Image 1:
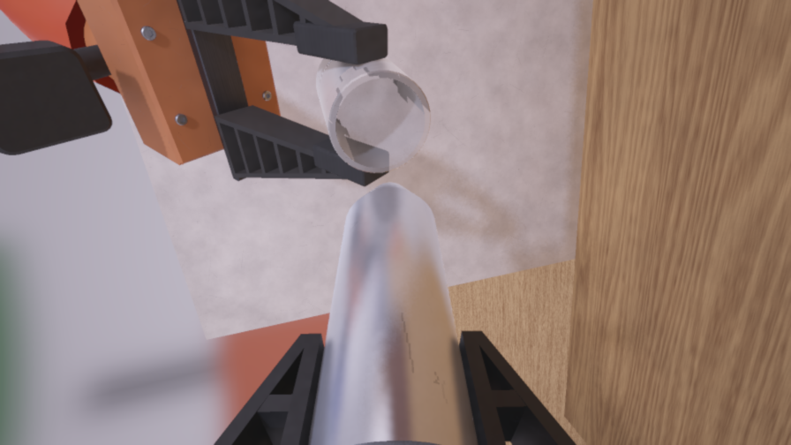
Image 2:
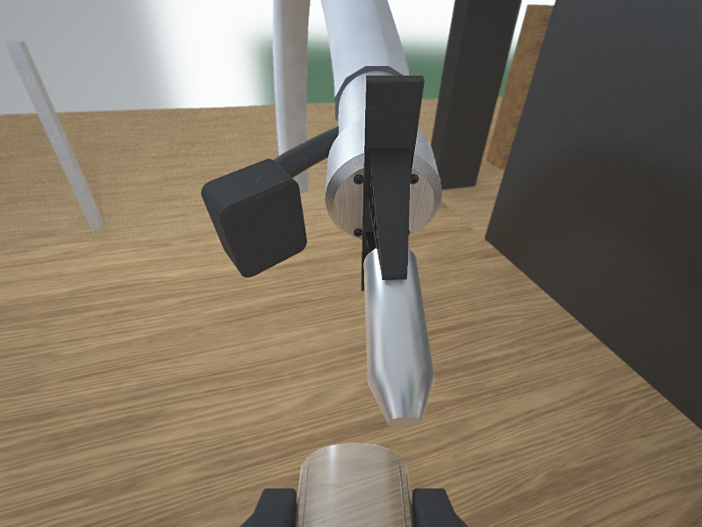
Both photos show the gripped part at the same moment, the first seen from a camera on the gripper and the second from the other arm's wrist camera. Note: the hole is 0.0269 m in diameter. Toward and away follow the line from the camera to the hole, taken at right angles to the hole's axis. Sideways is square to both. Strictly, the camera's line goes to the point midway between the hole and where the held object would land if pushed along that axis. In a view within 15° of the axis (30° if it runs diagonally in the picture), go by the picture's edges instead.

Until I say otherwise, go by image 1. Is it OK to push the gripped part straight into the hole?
No. Swing the gripped part's tail end 12° right and 6° away from the camera, pivoting on its tip. Shift the gripped part 8 mm right and 14 mm towards the camera. Then guide it straight in.
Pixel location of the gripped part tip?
[389, 198]
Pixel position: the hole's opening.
[381, 126]
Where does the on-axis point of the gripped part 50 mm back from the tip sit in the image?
[391, 354]
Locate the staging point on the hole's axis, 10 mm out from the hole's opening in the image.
[389, 139]
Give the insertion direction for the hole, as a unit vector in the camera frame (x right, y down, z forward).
[-0.26, -0.58, 0.78]
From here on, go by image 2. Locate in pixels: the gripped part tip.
[404, 422]
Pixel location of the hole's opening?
[354, 469]
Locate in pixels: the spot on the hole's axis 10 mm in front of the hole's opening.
[354, 437]
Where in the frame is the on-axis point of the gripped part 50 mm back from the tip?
[393, 296]
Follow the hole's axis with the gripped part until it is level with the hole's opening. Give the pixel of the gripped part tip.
[410, 467]
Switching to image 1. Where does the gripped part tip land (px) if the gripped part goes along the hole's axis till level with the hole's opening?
[379, 175]
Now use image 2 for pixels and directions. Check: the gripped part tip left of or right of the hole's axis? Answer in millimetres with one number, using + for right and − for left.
16
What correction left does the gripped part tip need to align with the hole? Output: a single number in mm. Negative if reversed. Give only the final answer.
16
